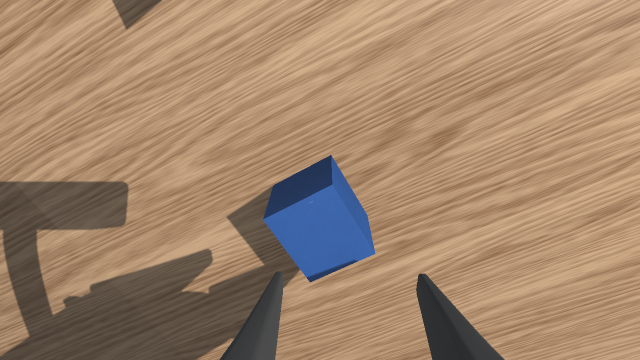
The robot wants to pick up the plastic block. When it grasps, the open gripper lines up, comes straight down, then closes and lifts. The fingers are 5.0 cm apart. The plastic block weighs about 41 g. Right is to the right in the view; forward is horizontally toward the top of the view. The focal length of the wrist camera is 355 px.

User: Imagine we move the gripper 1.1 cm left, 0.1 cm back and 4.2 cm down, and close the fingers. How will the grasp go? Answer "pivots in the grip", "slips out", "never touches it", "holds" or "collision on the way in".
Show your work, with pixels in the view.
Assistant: Open fingertips: [269, 221] and [373, 222]
Their height above the table: 1.8 cm
Way in: clear.
The fingers overlap it by 1.5 cm from their tips.
Width at the pads: 4.6 cm
Once gripped, the pads press on it about 10° from head-on.
Weight: about 41 g
Center of mass: [320, 217], 0.3 cm horizontally from the middle of where it's gripped
The pads can hold that.
Answer: holds

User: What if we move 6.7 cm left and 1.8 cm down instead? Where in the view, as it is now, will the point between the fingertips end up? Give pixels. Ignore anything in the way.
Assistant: [188, 249]

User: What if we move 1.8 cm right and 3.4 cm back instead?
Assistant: [390, 345]

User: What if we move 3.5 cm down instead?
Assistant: [344, 229]

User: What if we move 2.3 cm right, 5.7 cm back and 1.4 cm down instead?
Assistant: [391, 354]

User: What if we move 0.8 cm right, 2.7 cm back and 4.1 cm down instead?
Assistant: [359, 266]

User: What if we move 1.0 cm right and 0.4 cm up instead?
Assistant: [376, 288]
